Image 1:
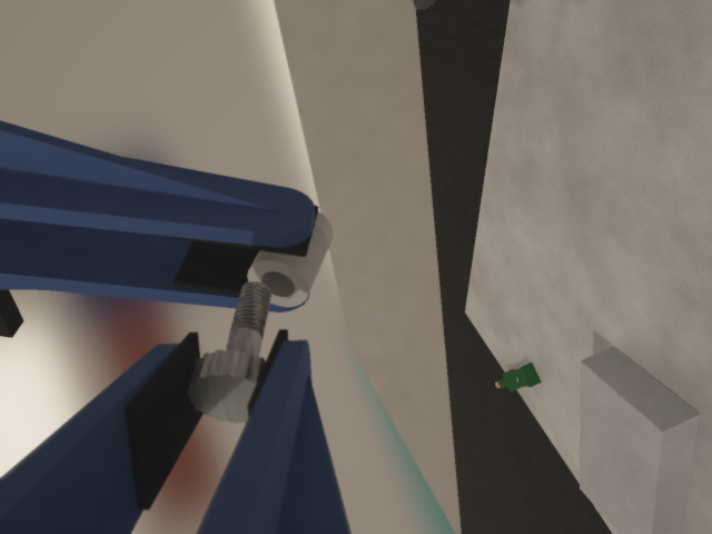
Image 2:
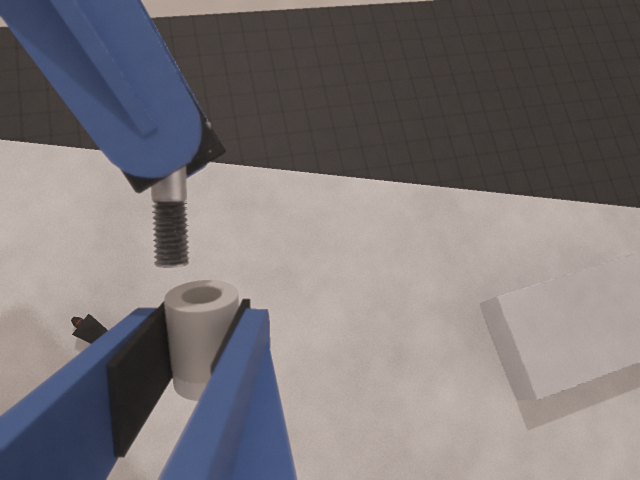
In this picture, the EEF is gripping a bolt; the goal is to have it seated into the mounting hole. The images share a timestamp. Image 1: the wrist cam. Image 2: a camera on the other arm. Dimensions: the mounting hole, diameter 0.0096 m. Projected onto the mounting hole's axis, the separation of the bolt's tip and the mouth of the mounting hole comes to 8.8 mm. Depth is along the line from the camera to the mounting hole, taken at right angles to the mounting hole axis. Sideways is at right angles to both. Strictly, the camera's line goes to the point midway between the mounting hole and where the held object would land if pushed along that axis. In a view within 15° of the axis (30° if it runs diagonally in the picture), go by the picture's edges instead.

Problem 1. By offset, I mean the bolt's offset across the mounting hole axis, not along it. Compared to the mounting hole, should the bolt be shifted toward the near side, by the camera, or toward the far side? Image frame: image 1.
Toward the far side, 4.5 mm.
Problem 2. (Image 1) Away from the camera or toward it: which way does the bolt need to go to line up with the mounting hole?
away
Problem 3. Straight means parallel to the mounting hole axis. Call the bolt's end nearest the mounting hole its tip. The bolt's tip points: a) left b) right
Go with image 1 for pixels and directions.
a
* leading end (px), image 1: (256, 291)
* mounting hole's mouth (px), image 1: (277, 284)
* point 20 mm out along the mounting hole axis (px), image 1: (250, 340)
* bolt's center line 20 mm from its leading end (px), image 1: (241, 355)
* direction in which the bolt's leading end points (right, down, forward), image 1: [0.05, -0.70, 0.71]
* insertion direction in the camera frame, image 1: [0.25, -0.67, 0.70]
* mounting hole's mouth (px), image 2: (201, 295)
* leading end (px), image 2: (172, 264)
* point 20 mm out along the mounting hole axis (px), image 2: (195, 215)
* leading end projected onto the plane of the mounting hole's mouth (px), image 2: (175, 299)
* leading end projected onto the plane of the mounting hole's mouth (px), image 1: (269, 267)
